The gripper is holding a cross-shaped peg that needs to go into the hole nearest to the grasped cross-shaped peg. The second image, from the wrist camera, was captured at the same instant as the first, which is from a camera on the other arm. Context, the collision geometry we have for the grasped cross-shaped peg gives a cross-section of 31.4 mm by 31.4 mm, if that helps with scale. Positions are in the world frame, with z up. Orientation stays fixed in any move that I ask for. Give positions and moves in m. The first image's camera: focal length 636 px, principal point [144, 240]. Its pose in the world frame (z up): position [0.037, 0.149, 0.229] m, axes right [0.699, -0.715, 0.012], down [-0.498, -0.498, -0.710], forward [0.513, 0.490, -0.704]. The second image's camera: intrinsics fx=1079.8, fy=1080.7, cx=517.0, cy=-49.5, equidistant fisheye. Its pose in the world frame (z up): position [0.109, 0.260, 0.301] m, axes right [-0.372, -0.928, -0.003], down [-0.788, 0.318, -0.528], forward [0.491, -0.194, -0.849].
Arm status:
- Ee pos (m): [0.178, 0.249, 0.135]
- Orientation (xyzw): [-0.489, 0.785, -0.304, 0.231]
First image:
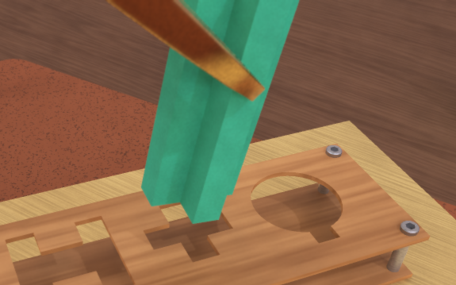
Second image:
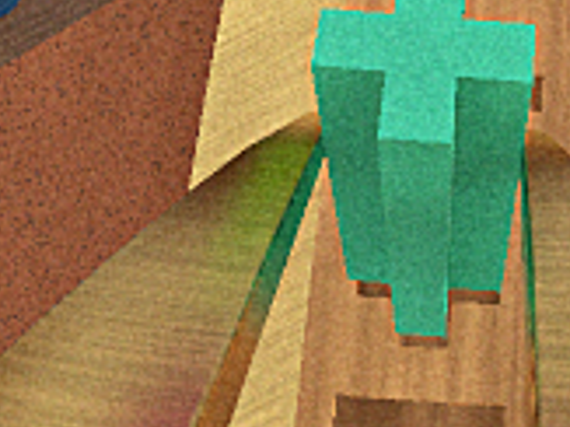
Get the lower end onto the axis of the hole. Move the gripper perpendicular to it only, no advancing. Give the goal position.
[0.181, 0.249, 0.135]

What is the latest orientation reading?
[-0.489, 0.785, -0.304, 0.231]
